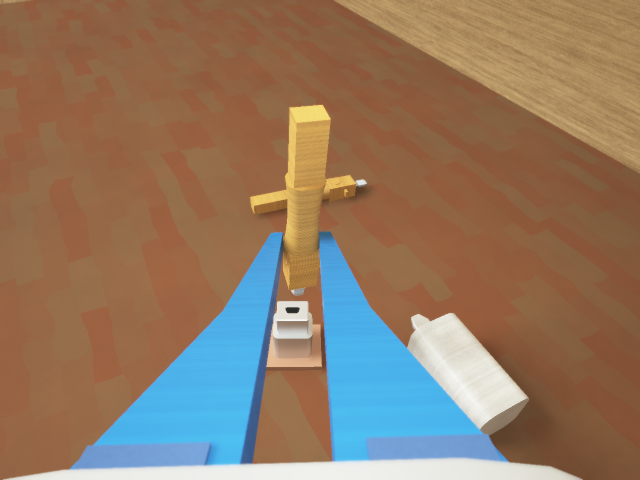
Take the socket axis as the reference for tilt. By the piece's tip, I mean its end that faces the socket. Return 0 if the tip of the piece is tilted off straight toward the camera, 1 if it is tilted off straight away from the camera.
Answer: 1
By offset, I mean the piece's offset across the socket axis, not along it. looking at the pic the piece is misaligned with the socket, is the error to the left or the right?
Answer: to the right
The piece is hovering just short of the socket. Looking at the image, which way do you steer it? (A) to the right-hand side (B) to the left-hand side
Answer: B
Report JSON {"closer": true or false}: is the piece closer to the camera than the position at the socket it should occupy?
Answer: {"closer": true}
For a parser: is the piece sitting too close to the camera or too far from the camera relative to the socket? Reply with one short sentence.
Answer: It is too close to the camera.
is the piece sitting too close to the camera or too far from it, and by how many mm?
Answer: too close to the camera, 7.8 mm
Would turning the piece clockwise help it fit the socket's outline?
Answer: Yes.
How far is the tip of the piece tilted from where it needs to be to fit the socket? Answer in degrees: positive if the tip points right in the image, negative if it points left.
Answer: -2°
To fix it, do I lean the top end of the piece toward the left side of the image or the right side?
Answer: Left side
